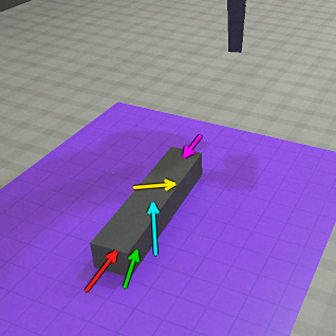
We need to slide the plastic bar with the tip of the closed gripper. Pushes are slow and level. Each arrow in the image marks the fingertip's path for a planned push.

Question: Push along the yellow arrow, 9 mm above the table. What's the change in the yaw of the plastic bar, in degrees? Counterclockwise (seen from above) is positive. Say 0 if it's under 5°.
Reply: -18
